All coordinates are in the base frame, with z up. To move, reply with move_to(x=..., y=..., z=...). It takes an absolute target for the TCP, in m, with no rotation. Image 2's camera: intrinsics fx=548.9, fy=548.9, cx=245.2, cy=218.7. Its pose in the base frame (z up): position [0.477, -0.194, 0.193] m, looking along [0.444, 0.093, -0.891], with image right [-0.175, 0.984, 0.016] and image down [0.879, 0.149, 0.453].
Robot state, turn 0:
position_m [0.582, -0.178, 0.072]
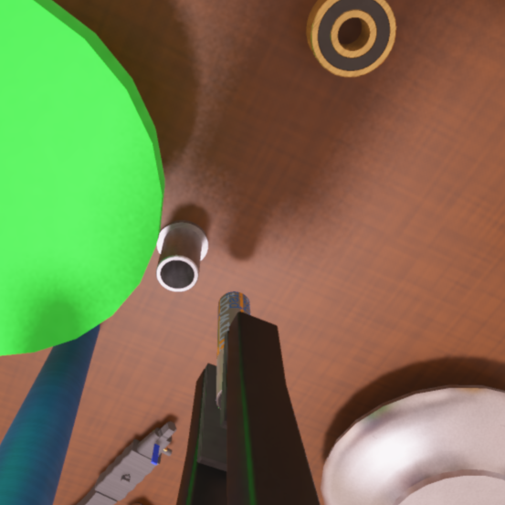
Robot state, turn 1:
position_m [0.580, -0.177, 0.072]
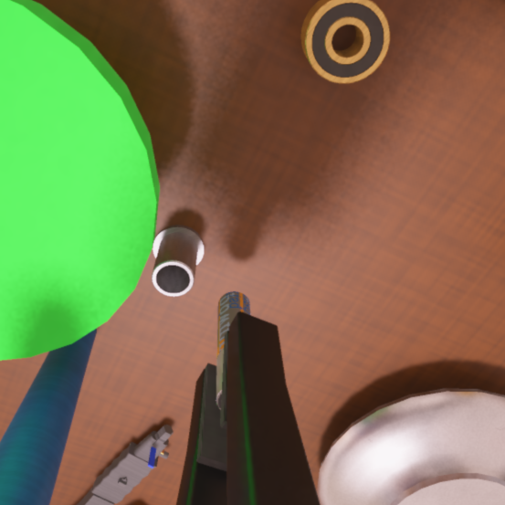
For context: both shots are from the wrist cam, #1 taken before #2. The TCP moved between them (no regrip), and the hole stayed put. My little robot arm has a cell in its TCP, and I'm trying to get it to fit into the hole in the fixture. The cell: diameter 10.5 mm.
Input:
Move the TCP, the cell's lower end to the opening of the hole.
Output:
move_to(x=0.574, y=-0.198, z=0.072)
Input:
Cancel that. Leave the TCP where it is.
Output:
move_to(x=0.580, y=-0.177, z=0.072)
